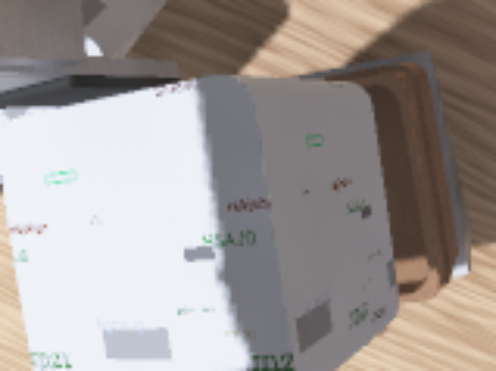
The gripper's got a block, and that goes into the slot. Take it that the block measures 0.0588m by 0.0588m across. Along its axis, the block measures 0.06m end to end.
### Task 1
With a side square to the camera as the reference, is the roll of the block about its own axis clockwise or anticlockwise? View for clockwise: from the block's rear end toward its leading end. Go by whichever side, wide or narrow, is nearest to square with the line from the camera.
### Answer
Clockwise

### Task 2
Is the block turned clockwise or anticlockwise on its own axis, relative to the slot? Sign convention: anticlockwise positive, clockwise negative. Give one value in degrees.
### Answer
-1

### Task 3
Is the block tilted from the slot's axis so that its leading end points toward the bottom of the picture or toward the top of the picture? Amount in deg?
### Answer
Down, 4 deg

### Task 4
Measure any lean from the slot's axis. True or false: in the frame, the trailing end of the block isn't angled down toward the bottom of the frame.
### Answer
True

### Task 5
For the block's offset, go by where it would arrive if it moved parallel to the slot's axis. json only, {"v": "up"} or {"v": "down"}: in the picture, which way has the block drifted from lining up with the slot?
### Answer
{"v": "up"}

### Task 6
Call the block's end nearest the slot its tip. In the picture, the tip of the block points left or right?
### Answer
right
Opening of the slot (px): (311, 203)
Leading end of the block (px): (272, 216)
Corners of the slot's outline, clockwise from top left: (195, 118), (395, 80), (432, 291), (236, 312)
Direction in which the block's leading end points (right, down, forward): [0.43, -0.06, 0.90]

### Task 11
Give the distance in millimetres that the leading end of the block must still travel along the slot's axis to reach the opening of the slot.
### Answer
Hard to tell from this far: about 19 to 43 mm. A closer look would settle it.
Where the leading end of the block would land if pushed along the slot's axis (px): (308, 192)
